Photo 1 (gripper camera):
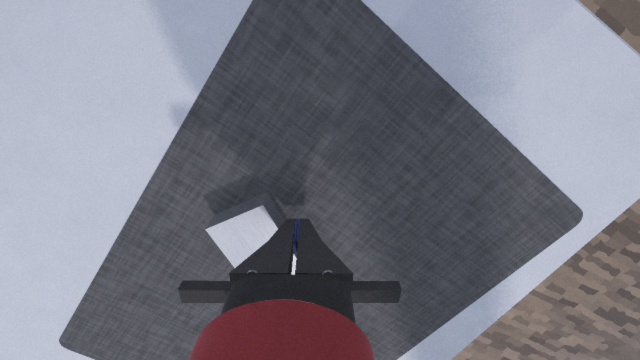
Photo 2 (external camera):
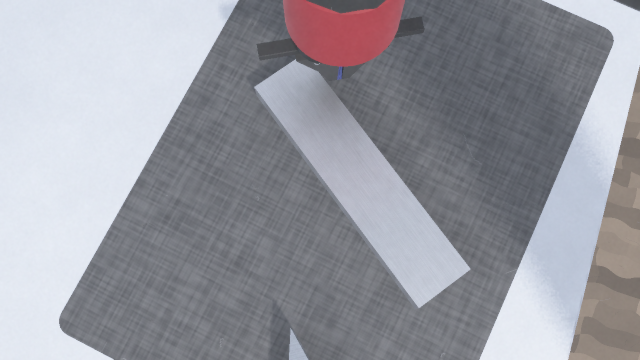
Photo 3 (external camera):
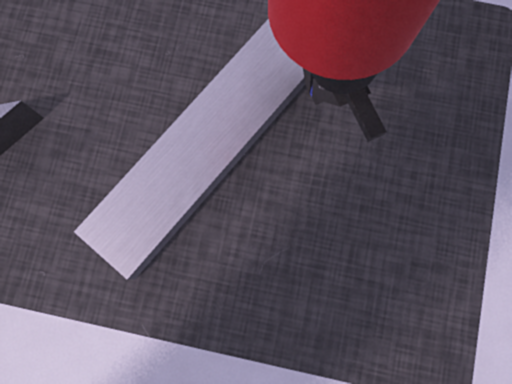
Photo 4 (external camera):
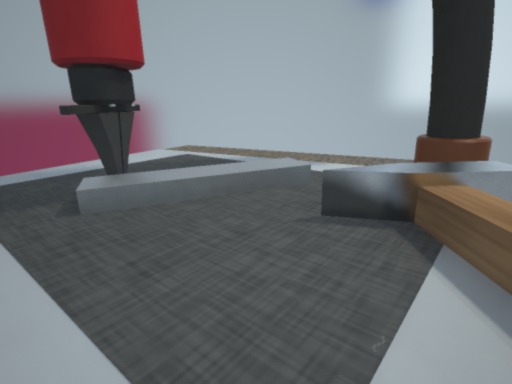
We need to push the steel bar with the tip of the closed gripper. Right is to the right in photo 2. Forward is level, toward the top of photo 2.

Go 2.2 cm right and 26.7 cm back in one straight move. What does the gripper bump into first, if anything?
The steel bar
